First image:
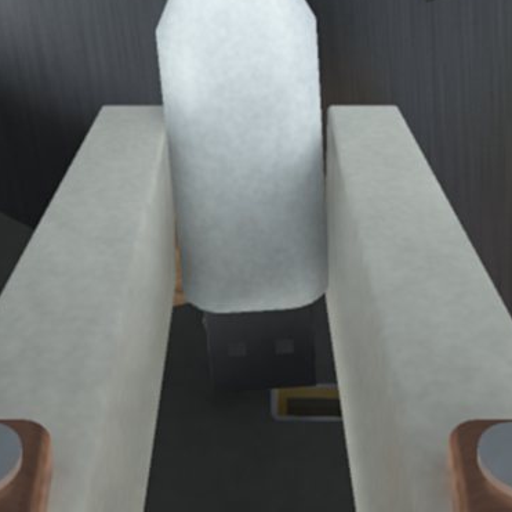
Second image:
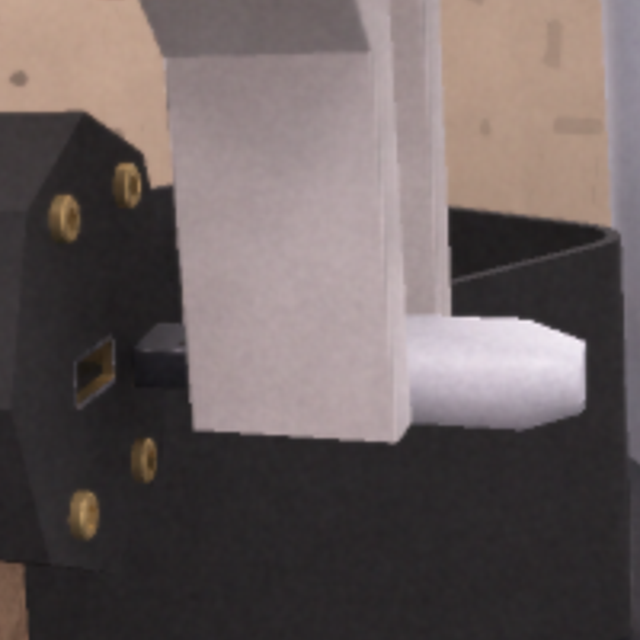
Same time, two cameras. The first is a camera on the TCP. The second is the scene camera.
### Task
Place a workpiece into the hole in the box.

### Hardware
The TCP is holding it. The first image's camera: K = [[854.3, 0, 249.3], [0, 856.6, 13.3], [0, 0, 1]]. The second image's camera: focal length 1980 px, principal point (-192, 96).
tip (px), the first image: (263, 377)
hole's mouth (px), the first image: (328, 402)
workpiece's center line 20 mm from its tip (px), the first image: (251, 221)
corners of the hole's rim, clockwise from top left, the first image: (276, 387), (378, 388), (383, 418), (276, 416)
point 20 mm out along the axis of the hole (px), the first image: (333, 251)
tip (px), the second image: (144, 353)
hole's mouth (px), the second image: (94, 371)
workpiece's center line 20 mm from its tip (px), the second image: (316, 362)
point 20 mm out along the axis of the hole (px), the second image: (265, 380)
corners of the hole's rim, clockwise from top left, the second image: (74, 365), (110, 338), (113, 377), (77, 405)
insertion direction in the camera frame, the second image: [-0.88, 0.02, 0.47]
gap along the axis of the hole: 3.5 mm
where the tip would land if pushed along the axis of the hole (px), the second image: (116, 352)
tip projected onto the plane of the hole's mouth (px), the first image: (263, 403)

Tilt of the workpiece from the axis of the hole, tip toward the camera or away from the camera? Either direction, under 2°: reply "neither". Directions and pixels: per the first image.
neither

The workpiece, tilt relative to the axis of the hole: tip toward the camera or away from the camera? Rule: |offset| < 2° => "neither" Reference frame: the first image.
neither

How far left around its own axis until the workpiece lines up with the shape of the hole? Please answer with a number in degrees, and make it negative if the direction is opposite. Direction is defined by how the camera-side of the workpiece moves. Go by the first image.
1

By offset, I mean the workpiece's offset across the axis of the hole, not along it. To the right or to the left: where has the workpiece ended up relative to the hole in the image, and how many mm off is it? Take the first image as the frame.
To the left, 7.6 mm

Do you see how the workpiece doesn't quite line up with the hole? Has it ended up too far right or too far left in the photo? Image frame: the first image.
It's ended up too far left.

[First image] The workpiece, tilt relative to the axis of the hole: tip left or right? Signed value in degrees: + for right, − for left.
4

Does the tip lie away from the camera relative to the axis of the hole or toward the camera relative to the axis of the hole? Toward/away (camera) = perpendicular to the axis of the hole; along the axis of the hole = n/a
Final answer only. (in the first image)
toward

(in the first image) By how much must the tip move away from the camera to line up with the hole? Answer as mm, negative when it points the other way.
0.6

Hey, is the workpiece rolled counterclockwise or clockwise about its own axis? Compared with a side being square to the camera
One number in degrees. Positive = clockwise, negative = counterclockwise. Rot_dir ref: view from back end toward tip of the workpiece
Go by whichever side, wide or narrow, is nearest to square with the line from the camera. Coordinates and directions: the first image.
2
